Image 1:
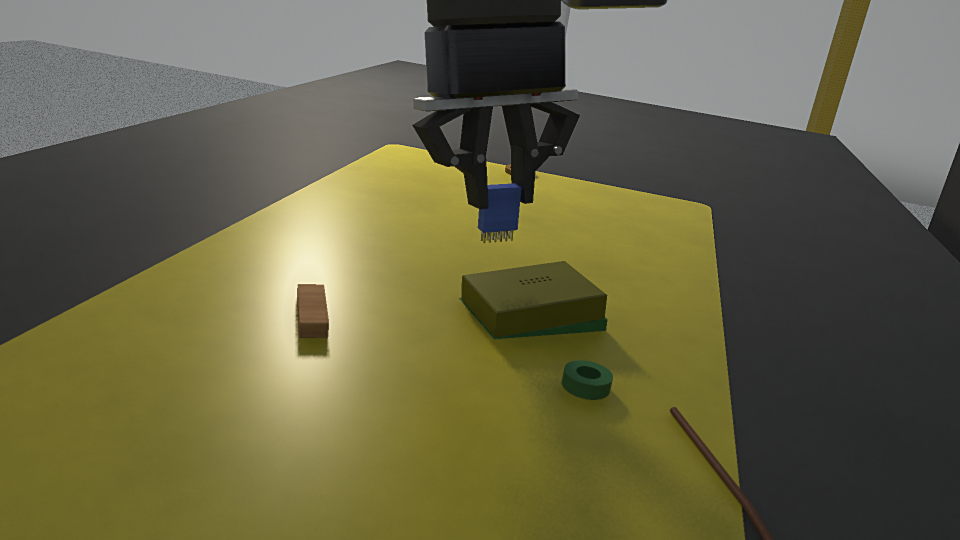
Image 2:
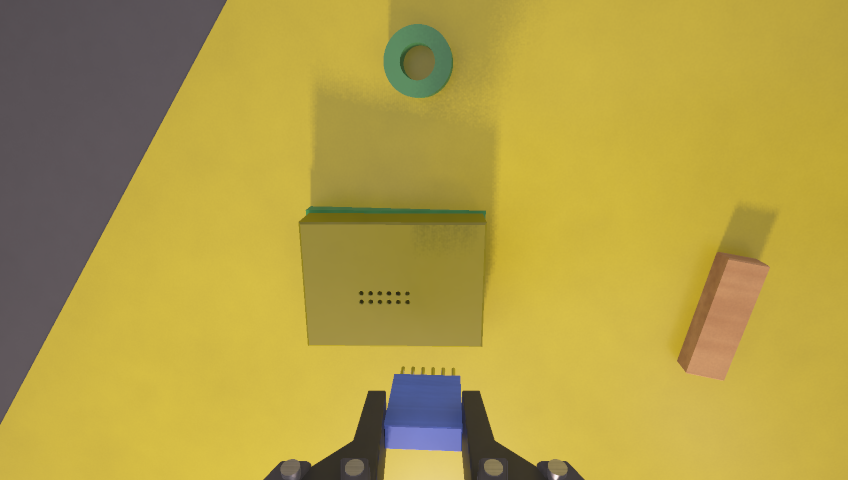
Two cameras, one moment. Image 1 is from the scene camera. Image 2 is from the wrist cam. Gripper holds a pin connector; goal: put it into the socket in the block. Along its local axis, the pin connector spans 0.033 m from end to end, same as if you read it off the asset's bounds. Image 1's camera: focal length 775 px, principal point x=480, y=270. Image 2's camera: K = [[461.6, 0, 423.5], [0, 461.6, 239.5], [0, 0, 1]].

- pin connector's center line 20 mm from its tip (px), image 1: x=499, y=208
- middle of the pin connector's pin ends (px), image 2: x=428, y=373
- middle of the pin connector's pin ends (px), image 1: x=496, y=240
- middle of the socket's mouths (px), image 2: x=384, y=297
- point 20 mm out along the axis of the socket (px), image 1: x=537, y=248
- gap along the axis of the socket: 19.3 mm
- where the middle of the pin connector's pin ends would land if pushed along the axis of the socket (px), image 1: x=495, y=270
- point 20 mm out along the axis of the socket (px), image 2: x=378, y=321

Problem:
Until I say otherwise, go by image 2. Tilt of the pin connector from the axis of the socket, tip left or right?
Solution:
right

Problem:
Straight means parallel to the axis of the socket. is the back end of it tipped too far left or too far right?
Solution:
left

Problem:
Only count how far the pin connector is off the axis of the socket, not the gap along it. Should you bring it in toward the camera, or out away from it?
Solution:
In toward the camera

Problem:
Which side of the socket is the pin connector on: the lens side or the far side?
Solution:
the far side
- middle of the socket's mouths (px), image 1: x=535, y=280

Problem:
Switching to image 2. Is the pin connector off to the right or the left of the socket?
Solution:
It's off to the right.

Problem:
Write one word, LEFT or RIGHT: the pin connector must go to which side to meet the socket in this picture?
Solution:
LEFT
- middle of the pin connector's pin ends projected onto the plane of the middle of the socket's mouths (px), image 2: x=428, y=345
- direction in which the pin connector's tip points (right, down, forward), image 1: [-0.07, 0.92, 0.39]
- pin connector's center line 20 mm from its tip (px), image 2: x=425, y=409

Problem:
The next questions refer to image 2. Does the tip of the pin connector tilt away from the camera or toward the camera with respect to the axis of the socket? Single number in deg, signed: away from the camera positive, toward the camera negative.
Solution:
-0.9

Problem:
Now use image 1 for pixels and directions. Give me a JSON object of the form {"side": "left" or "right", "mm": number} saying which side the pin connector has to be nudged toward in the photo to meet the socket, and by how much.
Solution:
{"side": "right", "mm": 24.0}

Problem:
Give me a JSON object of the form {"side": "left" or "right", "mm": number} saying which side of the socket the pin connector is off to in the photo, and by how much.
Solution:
{"side": "left", "mm": 24.0}
